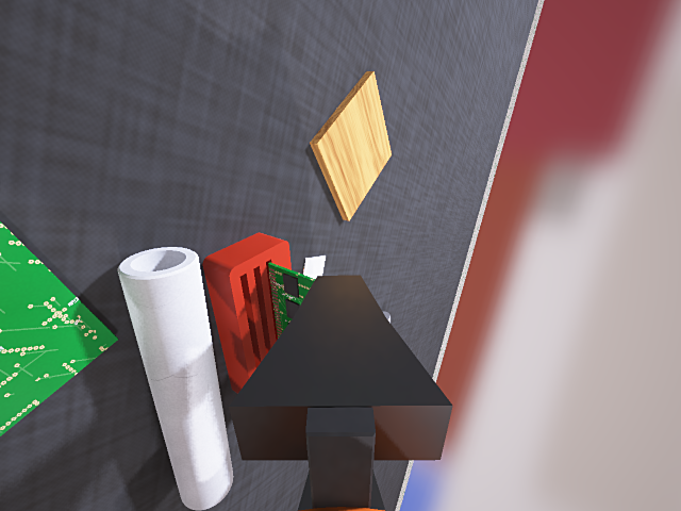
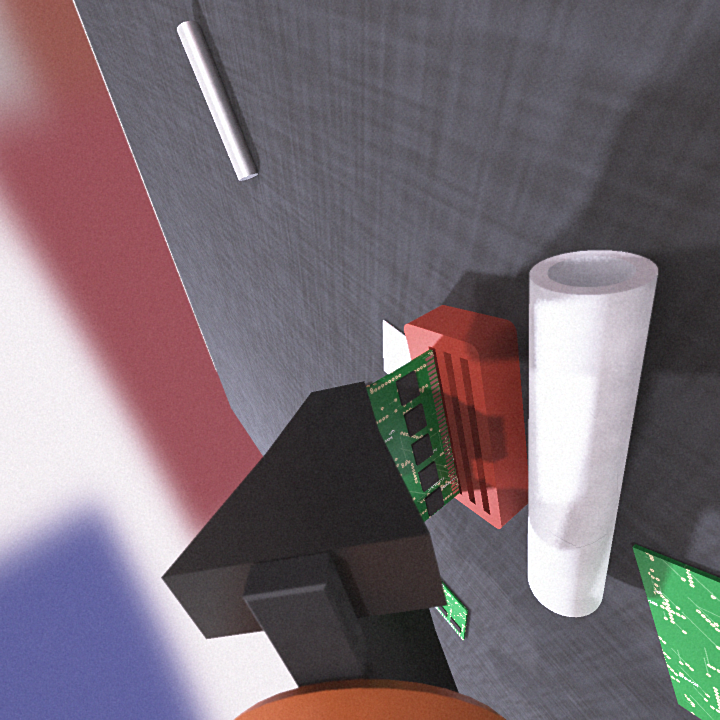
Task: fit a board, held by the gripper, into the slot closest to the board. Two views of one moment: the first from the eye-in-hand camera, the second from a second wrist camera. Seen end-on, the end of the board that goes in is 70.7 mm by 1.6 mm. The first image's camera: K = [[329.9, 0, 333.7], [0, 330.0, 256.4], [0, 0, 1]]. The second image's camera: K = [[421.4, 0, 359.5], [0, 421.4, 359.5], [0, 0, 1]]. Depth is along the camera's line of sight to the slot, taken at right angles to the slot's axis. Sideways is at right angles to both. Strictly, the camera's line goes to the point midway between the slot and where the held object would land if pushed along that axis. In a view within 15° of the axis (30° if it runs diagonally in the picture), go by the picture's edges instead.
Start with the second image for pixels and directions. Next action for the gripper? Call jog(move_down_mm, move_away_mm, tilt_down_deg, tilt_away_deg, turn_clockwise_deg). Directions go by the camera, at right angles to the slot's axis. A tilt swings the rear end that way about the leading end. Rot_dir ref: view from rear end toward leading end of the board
jog(0.1, 0.2, 0, 0, 0)
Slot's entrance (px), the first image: [276, 322]
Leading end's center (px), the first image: [276, 322]
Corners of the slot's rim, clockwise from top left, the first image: [265, 262], [271, 259], [284, 371], [280, 375]
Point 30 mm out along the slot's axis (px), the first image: [323, 345]
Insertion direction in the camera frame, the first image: [-0.82, -0.26, 0.51]
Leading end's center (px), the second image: [446, 427]
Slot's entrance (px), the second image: [446, 427]
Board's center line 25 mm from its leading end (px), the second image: [398, 462]
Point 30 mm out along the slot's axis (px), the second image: [387, 469]
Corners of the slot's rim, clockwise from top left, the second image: [428, 345], [435, 348], [462, 495], [456, 491]
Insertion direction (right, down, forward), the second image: [0.80, -0.44, 0.40]
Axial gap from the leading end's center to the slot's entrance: 0.3 mm
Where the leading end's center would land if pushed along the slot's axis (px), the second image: [446, 427]
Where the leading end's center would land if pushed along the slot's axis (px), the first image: [276, 322]

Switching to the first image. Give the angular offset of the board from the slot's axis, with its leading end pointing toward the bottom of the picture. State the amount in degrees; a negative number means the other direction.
0

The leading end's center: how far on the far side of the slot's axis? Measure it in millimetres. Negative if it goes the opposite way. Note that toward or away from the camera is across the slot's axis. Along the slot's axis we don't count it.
0.1
